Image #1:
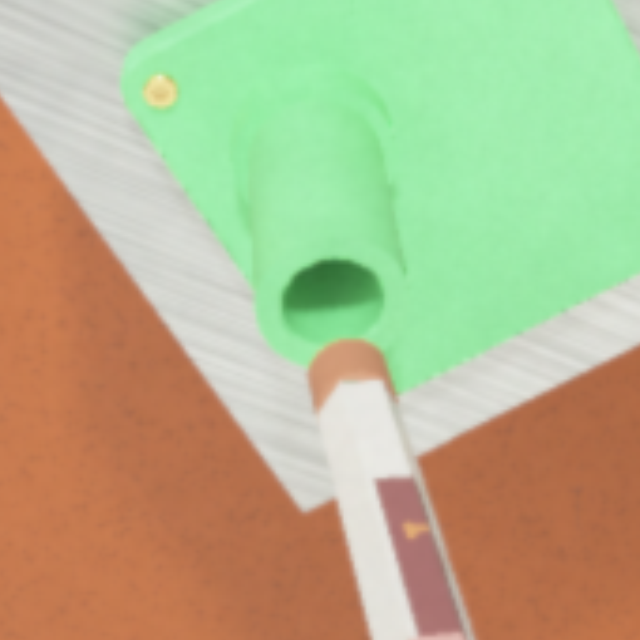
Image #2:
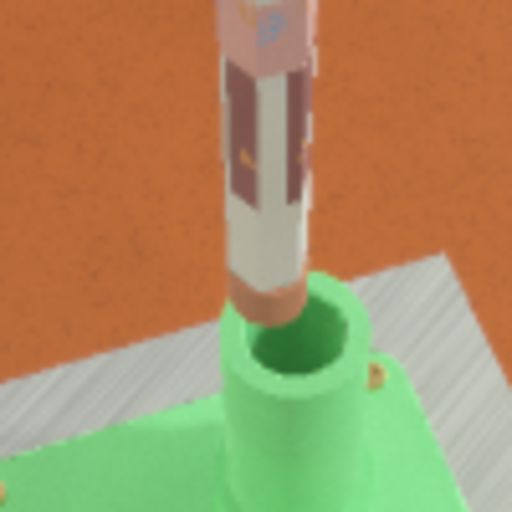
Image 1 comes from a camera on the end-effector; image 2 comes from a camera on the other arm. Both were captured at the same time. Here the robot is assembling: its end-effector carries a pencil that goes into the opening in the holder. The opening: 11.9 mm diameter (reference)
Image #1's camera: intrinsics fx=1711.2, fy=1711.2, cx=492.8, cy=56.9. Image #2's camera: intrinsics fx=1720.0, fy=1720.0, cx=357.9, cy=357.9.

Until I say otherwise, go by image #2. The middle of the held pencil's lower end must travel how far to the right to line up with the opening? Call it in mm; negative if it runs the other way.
3.1

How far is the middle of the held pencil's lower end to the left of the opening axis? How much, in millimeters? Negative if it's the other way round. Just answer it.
3.1

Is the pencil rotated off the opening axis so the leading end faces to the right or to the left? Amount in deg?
Left, 1 degree

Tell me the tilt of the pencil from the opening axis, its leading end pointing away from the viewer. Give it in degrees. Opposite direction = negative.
5

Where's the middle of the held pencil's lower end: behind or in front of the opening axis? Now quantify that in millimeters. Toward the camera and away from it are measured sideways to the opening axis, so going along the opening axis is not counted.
In front, 0.3 mm
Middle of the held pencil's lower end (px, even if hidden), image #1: (345, 367)
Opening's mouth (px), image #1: (333, 304)
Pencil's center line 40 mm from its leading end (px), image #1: (414, 608)
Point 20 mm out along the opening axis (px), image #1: (346, 408)
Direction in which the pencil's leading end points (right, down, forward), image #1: [-0.23, -0.39, 0.89]
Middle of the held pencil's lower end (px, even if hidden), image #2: (268, 295)
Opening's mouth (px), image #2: (295, 331)
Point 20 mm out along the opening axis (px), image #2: (295, 233)
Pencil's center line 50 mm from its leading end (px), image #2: (267, 26)
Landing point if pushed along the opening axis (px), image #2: (268, 334)
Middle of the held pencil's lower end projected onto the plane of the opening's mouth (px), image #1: (340, 326)
